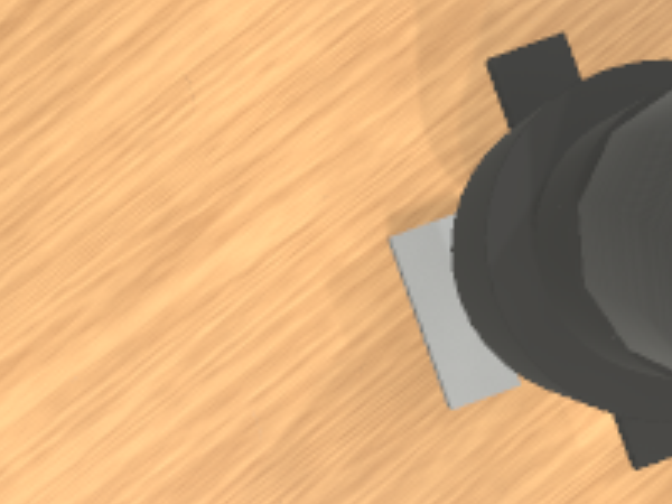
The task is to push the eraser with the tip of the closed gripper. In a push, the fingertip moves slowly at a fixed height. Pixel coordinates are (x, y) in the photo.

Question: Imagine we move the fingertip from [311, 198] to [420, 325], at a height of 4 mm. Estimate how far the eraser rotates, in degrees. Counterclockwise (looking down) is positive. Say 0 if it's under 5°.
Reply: 0
